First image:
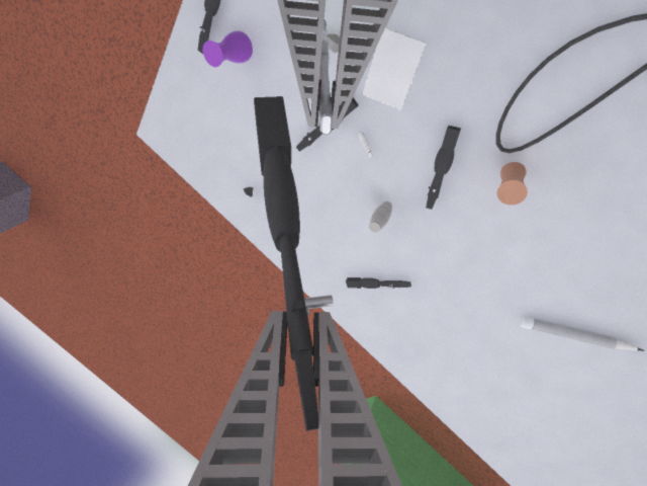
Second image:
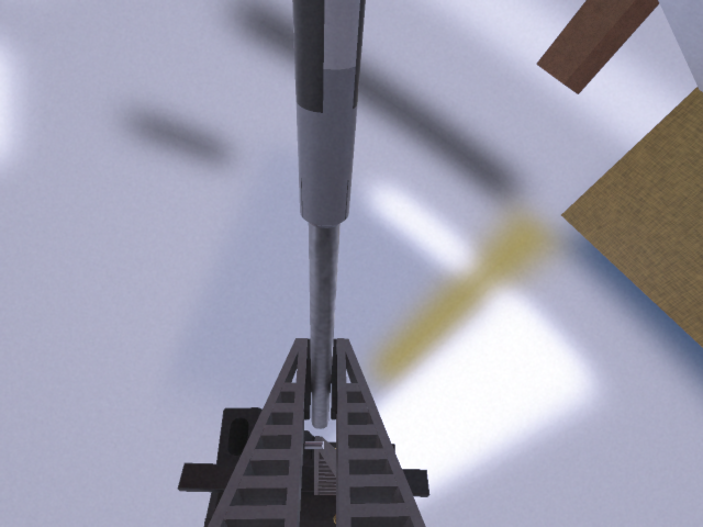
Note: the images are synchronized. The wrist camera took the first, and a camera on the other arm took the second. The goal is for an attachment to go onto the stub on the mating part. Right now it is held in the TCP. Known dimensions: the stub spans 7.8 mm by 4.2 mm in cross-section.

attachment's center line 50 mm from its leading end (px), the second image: (288, 443)
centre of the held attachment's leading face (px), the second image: (238, 436)
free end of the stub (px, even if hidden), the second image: (320, 414)

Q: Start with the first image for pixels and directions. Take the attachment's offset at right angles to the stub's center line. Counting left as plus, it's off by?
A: 20.0 mm

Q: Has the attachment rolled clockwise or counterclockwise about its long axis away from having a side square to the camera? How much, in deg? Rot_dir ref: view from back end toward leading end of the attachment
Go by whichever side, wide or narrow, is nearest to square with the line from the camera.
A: clockwise, 4 deg
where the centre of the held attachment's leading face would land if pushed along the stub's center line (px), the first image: (269, 108)
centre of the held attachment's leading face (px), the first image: (269, 112)
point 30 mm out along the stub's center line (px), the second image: (319, 455)
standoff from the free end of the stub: 2.8 mm

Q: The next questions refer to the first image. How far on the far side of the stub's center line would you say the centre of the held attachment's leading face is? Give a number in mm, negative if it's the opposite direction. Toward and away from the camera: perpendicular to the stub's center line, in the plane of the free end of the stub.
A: -4.0

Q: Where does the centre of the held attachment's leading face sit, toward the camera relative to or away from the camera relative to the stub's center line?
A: toward
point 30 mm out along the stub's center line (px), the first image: (329, 171)
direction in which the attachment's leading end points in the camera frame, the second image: [-0.10, -0.44, -0.89]

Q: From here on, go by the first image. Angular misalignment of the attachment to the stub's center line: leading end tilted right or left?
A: left

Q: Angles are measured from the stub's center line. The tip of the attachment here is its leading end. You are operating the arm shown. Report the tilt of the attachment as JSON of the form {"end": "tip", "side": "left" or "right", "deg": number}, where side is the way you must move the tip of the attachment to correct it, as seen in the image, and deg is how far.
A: {"end": "tip", "side": "right", "deg": 10}
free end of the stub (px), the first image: (326, 125)
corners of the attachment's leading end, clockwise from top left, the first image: (253, 96), (283, 95), (283, 126), (256, 128)

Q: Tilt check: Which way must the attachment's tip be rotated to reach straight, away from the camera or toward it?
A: The tip must be rotated 17° away from the camera.

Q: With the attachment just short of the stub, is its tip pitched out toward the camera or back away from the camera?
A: Out toward the camera
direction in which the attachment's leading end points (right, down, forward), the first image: [-0.17, -0.87, 0.46]
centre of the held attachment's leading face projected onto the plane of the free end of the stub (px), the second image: (236, 431)
